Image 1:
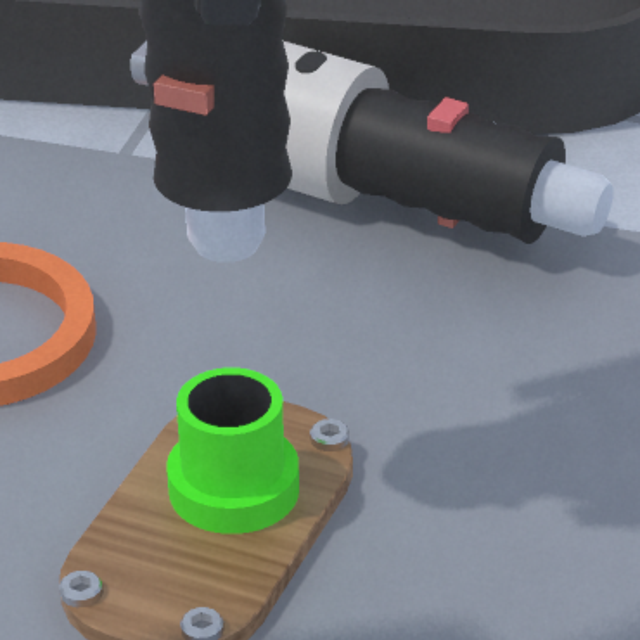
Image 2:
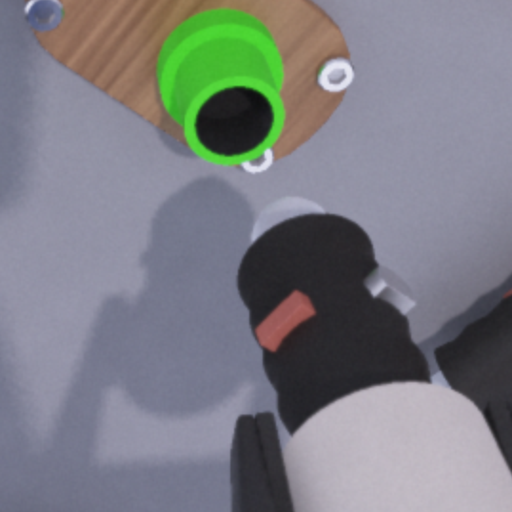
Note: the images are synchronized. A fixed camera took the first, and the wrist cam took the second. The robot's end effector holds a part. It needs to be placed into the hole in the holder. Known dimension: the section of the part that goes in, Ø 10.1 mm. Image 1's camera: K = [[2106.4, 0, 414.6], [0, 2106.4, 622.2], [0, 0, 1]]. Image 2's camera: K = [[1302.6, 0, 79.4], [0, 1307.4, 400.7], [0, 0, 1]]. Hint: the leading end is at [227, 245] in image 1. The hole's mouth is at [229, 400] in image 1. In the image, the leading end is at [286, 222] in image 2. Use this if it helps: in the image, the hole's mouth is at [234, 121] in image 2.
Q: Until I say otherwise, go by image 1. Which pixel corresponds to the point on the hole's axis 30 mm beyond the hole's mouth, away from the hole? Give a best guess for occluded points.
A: [219, 215]
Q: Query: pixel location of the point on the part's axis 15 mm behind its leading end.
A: [221, 142]
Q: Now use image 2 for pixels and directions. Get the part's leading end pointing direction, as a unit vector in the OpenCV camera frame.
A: [-0.11, -0.68, 0.72]
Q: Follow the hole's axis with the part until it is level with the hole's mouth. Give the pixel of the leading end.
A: [256, 129]
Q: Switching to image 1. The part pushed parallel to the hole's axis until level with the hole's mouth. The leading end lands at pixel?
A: [234, 384]
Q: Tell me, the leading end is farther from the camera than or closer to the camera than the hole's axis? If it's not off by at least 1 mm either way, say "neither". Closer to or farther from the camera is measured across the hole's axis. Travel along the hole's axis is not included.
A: Farther
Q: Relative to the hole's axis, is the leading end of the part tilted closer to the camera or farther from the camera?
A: Closer
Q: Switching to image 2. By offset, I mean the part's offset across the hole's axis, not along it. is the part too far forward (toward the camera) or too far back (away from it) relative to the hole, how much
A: too far back, 2 mm
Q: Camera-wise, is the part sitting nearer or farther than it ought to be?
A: farther
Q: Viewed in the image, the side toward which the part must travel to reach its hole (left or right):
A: Left
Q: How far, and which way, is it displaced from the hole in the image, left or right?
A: 3 mm right
